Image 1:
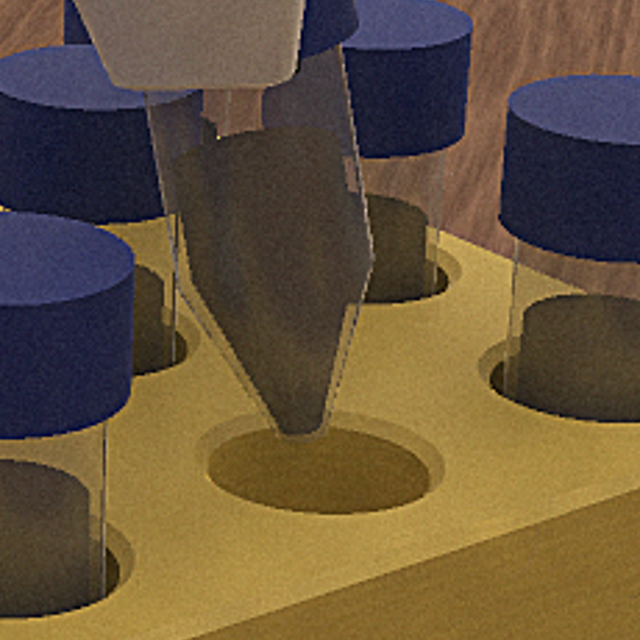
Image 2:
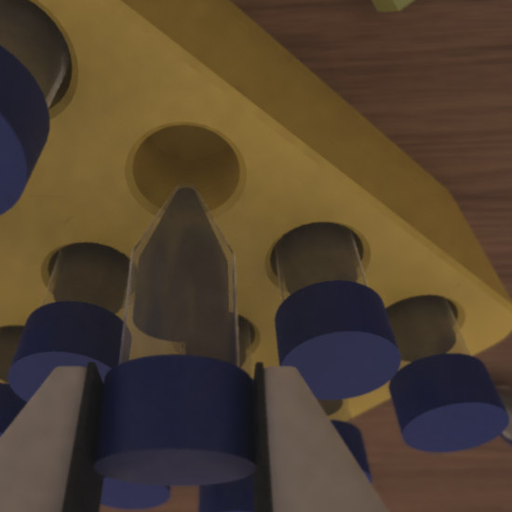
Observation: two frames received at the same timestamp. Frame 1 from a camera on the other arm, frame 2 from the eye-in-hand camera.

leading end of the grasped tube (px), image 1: (302, 434)
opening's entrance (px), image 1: (318, 459)
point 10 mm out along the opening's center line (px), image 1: (324, 368)
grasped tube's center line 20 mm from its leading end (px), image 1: (271, 249)
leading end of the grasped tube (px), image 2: (186, 191)
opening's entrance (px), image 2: (186, 176)
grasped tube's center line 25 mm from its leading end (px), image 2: (182, 295)
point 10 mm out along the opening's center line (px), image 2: (183, 206)
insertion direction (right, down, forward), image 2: [0.00, -0.69, 0.73]
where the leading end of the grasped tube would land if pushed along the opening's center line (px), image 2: (186, 184)
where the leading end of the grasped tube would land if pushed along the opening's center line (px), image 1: (300, 457)
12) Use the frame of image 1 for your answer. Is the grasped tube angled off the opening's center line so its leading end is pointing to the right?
yes
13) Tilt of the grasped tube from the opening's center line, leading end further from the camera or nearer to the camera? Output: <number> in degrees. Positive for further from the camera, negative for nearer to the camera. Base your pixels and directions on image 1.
-1.7
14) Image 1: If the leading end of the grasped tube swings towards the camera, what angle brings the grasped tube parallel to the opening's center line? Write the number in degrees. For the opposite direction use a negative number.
-1.7
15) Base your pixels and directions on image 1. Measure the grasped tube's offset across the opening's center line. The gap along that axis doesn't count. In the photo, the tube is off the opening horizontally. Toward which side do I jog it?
The right side
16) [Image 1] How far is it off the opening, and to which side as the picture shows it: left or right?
1.8 mm to the left
